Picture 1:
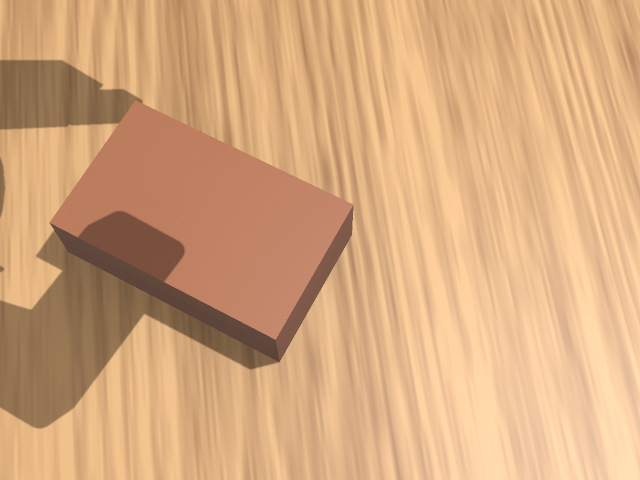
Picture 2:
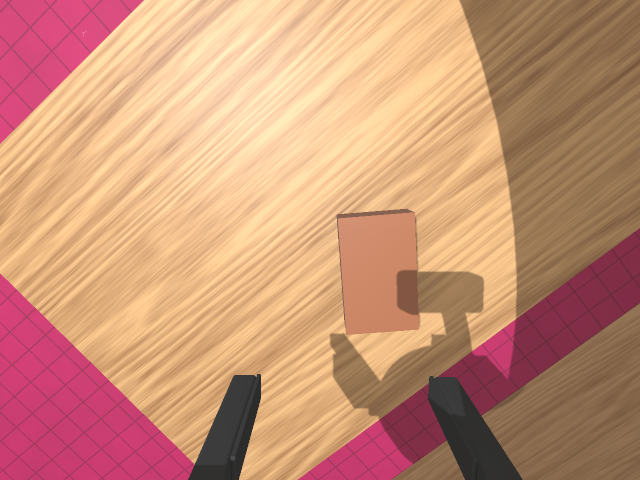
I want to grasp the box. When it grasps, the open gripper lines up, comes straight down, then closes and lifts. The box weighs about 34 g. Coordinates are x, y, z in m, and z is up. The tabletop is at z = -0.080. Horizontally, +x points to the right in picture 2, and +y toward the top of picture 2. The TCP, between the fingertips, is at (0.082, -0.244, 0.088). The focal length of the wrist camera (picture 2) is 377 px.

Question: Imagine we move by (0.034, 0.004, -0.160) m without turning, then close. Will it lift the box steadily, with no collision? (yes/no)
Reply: yes

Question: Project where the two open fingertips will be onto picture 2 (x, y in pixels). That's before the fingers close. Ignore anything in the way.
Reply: (335, 268) and (416, 269)
